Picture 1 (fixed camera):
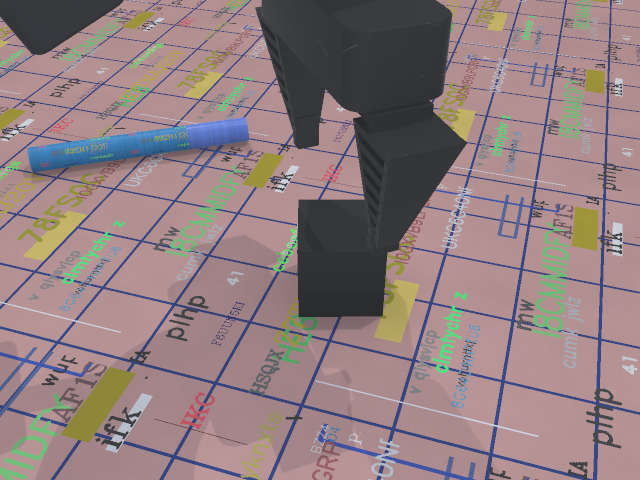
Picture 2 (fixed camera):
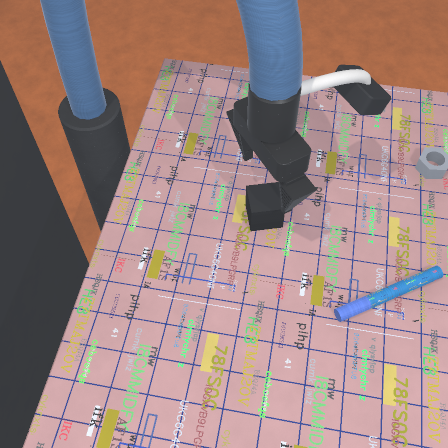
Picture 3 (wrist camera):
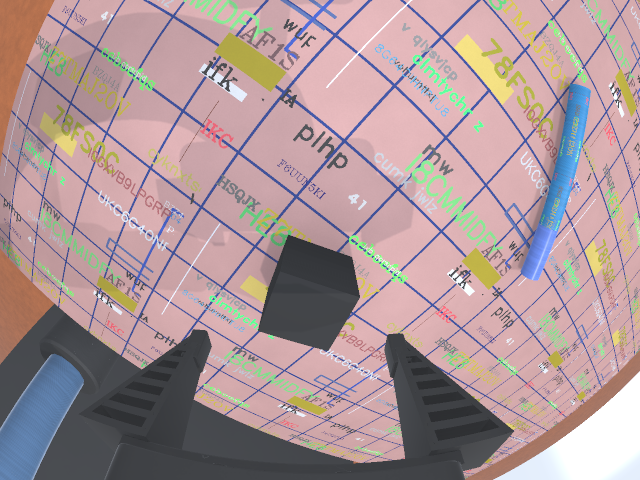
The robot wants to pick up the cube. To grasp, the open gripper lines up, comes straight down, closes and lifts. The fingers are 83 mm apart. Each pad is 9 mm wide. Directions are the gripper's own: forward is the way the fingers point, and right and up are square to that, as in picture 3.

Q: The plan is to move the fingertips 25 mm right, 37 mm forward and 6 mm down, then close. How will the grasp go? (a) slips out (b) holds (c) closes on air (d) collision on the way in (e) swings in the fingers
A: d
